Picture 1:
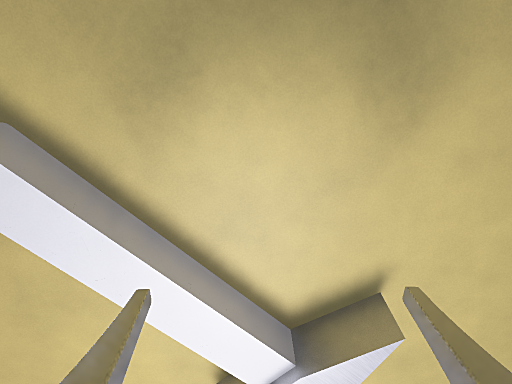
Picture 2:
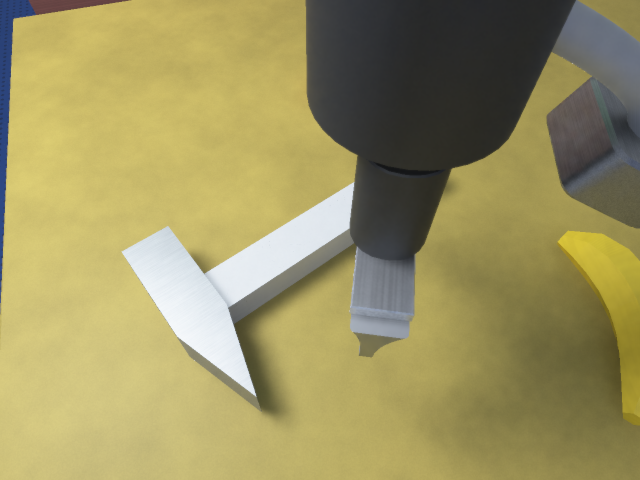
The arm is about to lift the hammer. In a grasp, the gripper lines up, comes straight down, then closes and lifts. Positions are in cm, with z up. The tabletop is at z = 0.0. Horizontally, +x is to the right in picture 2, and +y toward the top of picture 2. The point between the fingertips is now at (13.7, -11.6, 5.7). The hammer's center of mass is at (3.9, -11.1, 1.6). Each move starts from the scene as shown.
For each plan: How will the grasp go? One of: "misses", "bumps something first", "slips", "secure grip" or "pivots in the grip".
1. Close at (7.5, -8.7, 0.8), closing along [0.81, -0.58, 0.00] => pivots in the grip
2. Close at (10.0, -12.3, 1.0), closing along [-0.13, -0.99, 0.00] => bumps something first
